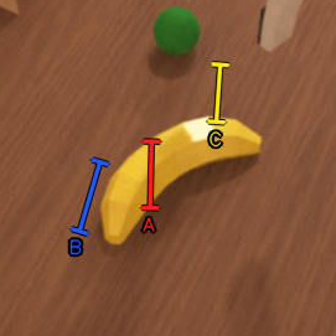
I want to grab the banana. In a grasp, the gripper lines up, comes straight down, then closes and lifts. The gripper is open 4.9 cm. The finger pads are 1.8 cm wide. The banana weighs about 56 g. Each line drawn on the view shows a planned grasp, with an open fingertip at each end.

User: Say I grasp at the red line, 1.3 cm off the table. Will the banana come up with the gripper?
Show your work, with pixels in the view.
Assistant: Open fingertips: (151, 141) and (150, 207)
Way in: a finger hits the banana at (165, 132).
Answer: No
